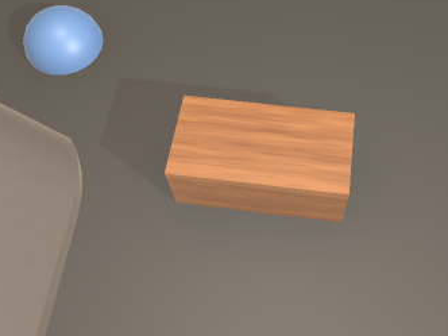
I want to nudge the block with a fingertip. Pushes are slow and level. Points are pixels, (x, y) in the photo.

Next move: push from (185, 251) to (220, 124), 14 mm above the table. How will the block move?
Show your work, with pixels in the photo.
In the photo, it goes mostly up.
The center of mass is at (263, 159).
The push's line passes left of the center of mass.
Pushing up, left of the center of mass, turns it clockwise.
Answer: It slides, and turns clockwise by about 45° (seen from above).
